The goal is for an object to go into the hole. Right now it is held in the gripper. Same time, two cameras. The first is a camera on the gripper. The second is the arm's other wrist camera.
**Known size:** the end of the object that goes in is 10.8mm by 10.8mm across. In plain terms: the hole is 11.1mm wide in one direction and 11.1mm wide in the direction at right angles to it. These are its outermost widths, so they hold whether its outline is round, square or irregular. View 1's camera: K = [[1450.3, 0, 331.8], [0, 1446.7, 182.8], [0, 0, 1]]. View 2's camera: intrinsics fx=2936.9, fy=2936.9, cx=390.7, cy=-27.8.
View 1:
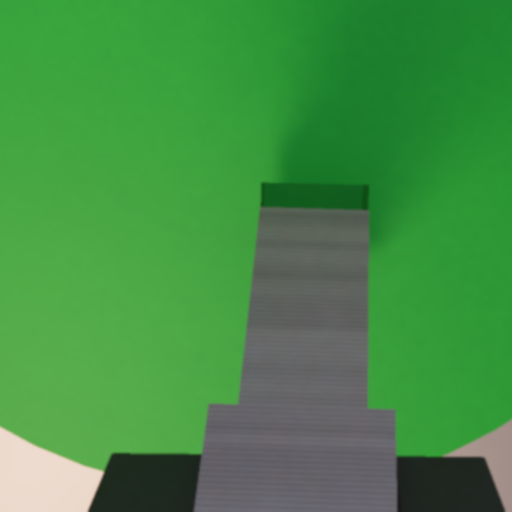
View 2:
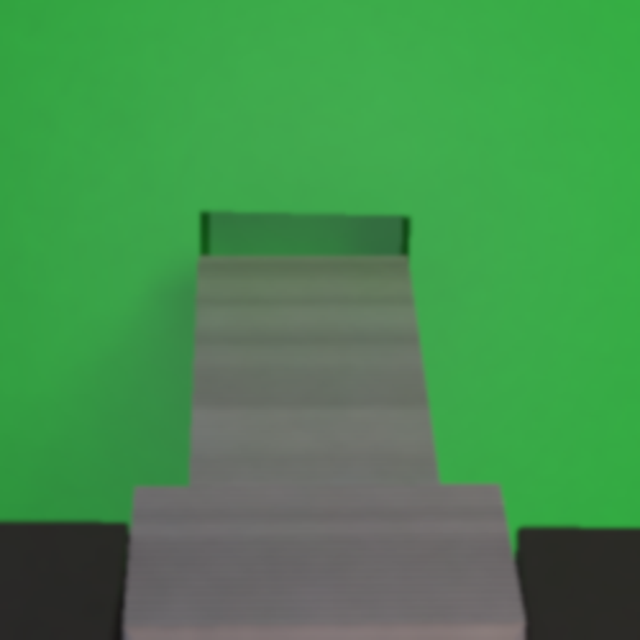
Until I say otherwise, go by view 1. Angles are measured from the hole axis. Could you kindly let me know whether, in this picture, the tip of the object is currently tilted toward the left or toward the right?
The tip is tilted toward the right.
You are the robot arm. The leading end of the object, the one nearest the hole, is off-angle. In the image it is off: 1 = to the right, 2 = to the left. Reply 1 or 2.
1
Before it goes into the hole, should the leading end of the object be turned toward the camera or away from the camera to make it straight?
away
